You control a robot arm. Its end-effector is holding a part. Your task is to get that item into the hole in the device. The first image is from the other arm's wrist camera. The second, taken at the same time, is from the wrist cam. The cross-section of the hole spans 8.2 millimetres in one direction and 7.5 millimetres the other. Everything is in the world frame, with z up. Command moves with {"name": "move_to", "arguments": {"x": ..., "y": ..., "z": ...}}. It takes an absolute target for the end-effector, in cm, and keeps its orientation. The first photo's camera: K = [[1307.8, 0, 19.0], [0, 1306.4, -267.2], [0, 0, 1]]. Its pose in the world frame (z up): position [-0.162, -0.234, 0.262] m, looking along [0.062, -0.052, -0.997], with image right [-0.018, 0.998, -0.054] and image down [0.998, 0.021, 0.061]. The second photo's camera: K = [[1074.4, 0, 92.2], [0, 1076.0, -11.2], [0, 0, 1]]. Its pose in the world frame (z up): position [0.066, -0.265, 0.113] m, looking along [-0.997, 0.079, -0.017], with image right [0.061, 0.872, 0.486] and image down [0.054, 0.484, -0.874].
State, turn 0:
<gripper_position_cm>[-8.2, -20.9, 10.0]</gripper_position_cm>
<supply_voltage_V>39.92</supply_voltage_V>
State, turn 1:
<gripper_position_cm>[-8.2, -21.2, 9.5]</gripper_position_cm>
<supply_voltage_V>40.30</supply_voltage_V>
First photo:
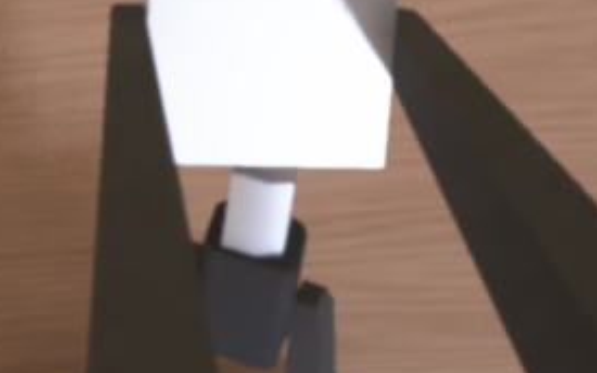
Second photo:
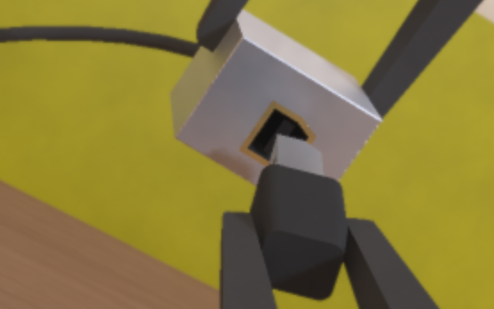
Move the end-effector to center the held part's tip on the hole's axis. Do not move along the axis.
{"name": "move_to", "arguments": {"x": -8.2, "y": -21.4, "z": 9.5}}
